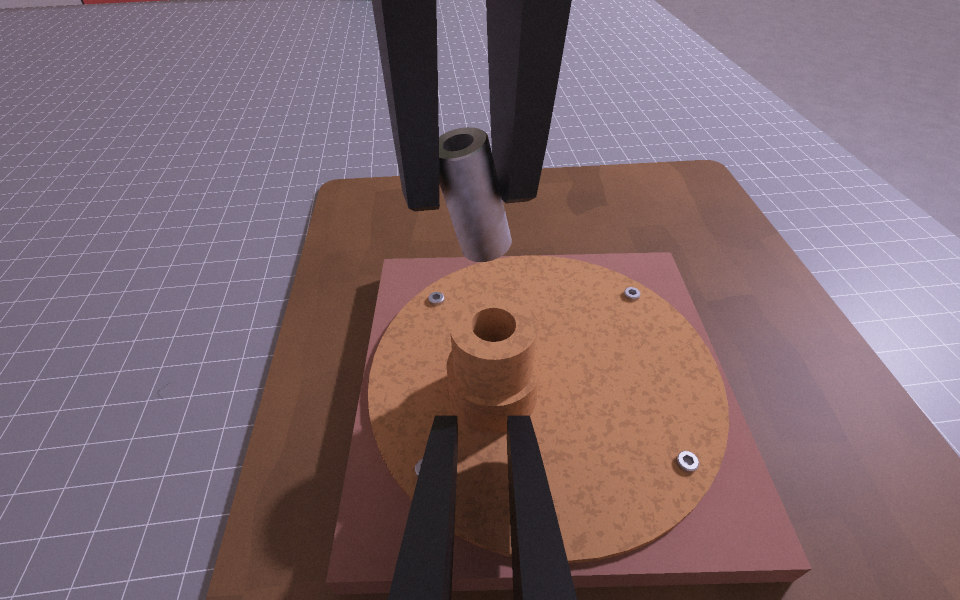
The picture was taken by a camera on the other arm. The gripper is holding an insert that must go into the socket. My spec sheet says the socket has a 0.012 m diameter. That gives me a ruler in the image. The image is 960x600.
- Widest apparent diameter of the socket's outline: 45 px
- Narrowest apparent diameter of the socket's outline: 34 px
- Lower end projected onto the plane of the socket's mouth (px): [487, 327]
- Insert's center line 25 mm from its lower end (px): [459, 146]
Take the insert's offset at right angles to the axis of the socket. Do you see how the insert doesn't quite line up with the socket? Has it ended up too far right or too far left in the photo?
It's ended up too far left.
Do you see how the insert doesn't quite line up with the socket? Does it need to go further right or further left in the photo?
It needs to go further right.
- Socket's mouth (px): [493, 324]
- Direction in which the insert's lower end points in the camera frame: [0.21, 0.68, 0.70]
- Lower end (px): [486, 244]
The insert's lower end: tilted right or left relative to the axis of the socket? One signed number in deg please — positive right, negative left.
+11.5
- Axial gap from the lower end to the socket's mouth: 29 mm
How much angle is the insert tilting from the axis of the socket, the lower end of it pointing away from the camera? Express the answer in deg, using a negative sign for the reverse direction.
+1.0
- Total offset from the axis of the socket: 2 mm
